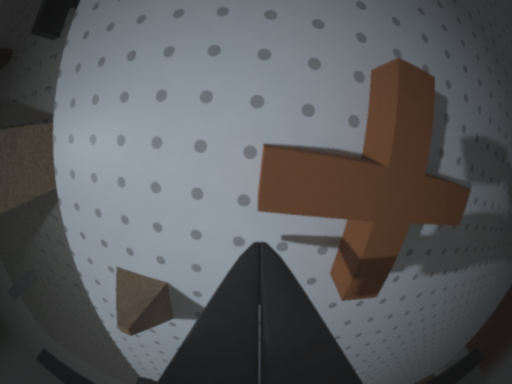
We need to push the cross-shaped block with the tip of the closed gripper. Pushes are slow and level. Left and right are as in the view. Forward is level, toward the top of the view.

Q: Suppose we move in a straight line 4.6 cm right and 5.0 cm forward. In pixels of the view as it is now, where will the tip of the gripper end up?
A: [344, 160]

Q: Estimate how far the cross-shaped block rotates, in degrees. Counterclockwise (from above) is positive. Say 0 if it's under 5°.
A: -20

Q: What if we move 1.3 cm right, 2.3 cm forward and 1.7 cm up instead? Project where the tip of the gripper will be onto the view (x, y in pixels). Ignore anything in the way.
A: [287, 222]

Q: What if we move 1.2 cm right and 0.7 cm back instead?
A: [279, 253]
